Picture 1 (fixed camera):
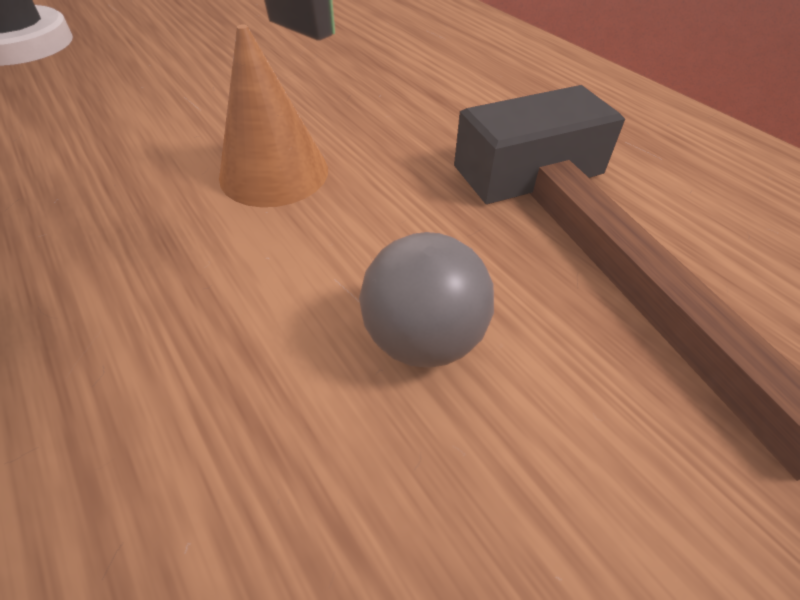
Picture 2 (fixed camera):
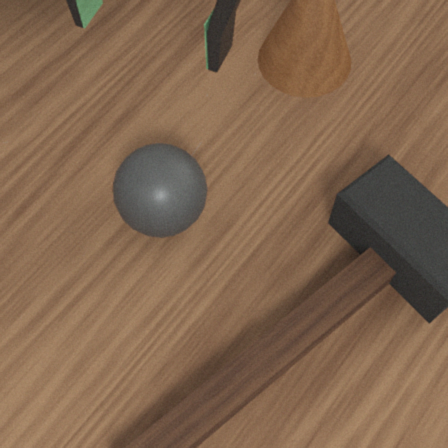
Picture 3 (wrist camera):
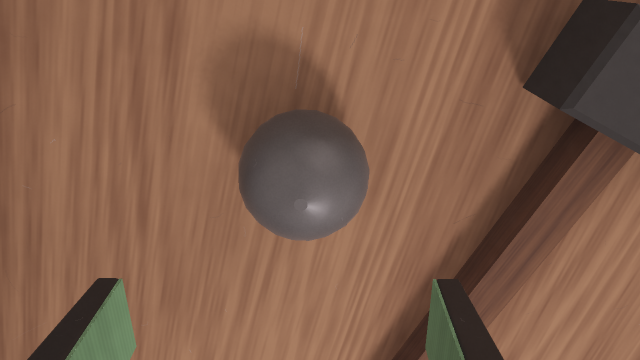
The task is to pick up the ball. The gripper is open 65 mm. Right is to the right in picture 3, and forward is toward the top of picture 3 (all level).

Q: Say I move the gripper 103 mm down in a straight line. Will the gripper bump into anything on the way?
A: No
